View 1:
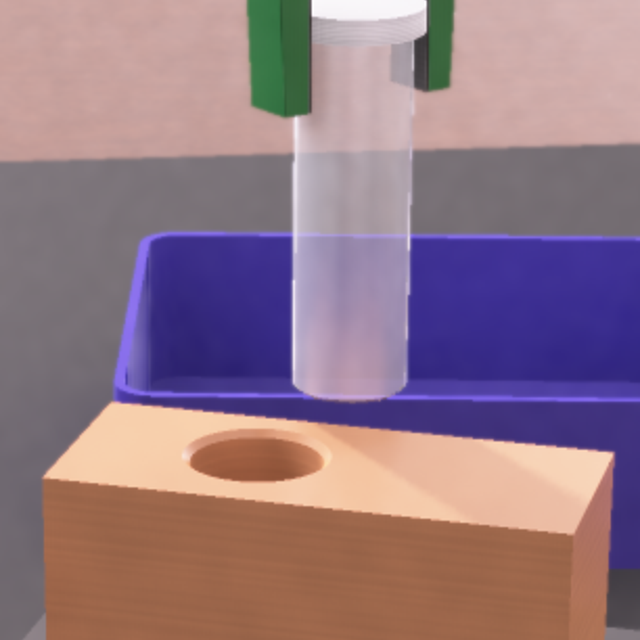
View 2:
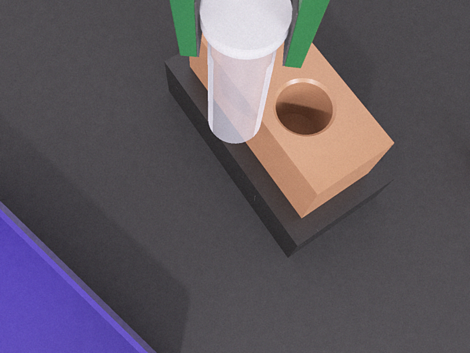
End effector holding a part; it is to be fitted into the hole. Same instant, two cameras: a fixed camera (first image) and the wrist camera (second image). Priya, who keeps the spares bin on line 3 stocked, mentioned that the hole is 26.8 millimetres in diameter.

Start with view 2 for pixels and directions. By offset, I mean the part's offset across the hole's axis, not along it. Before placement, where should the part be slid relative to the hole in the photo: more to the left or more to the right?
It should be slid more to the right.
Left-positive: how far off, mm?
29.5 mm
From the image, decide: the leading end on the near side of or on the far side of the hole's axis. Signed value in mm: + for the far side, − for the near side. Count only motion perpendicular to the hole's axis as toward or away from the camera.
-16.9
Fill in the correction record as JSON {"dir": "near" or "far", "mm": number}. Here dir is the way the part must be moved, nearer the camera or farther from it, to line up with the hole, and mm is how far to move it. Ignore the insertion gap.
{"dir": "far", "mm": 16.9}
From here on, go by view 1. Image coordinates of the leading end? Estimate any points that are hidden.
[349, 385]
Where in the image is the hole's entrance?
[256, 454]
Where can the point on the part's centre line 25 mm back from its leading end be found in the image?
[351, 269]
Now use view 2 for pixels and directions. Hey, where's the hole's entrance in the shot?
[304, 106]
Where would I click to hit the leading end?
[234, 119]
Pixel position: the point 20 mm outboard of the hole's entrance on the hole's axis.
[312, 86]
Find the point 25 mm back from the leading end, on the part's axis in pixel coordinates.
[237, 93]
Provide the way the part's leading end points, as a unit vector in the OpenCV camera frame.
[-0.04, 0.32, 0.95]
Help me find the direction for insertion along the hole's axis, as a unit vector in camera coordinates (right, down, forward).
[-0.04, 0.32, 0.95]
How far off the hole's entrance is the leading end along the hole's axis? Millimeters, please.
4.5 mm
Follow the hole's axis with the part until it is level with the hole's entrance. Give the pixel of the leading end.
[234, 123]
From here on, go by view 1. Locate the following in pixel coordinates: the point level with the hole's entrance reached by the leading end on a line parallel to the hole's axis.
[348, 405]
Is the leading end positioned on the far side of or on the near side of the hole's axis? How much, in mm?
far side, 28.5 mm
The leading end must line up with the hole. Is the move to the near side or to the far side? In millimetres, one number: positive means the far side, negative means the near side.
-28.5
